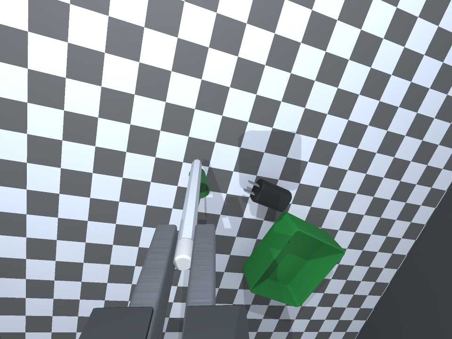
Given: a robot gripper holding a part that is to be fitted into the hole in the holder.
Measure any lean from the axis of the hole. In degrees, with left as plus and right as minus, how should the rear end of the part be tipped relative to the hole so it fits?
-8°
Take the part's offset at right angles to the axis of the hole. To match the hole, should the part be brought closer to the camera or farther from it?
Farther
